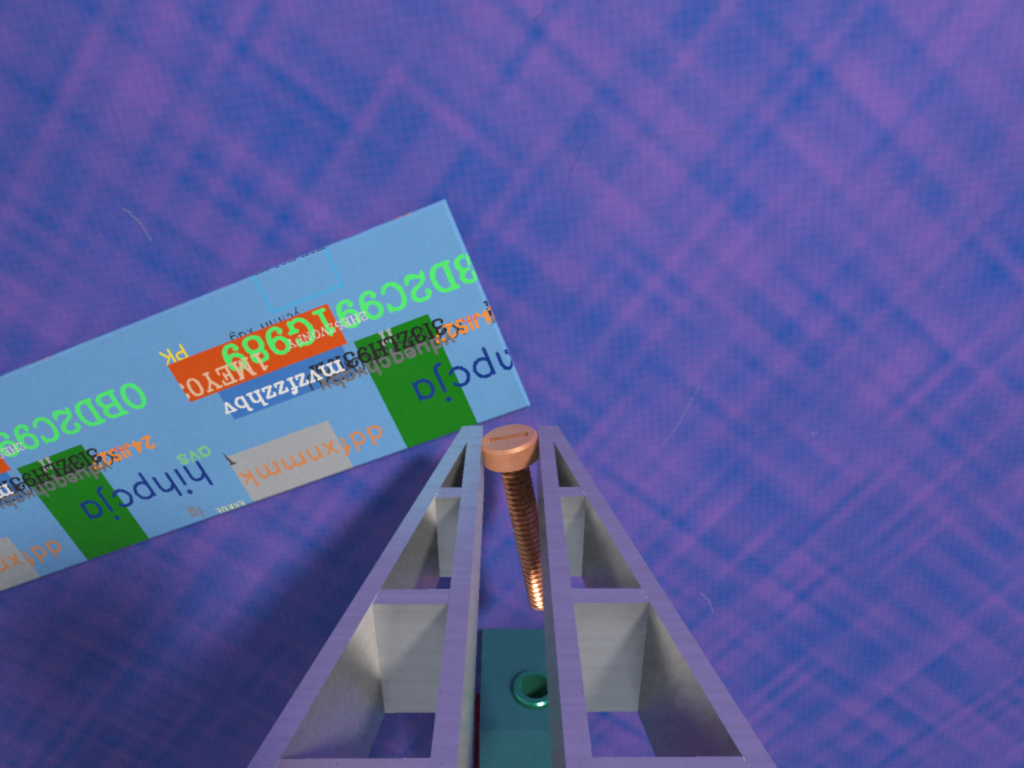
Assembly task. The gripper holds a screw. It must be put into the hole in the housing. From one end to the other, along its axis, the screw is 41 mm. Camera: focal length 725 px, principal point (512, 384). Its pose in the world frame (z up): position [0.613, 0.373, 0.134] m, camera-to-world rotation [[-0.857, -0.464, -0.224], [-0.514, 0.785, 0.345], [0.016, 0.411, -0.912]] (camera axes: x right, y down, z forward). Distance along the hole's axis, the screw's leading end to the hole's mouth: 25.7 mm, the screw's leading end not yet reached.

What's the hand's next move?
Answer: Tilt the screw's back end 12 degrees right, pivoting on its leading end. Shift the screw 1 mm left and 1 mm away from the camera. Then push it straight in.

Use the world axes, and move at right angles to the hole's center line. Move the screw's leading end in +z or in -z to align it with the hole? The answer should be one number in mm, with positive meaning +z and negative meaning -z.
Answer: -1

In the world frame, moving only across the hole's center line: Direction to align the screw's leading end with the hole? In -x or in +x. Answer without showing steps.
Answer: +x

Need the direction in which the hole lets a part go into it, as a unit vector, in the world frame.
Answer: [-0.50, 0.87, 0.00]

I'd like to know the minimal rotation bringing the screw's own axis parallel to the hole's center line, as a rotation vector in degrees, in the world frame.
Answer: [0, 0, -12]

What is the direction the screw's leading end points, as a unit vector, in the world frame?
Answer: [-0.66, 0.75, 0.01]

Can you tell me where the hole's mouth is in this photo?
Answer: (535, 686)

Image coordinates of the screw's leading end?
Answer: (542, 602)

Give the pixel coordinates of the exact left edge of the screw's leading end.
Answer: (529, 603)

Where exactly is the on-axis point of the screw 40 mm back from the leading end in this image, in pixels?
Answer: (508, 440)

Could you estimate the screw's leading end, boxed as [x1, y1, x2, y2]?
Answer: [529, 592, 556, 611]

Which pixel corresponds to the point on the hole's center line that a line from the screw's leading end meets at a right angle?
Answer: (539, 598)

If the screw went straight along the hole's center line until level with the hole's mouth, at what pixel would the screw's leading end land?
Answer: (538, 690)

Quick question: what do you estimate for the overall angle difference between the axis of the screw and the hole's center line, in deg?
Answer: 12 degrees
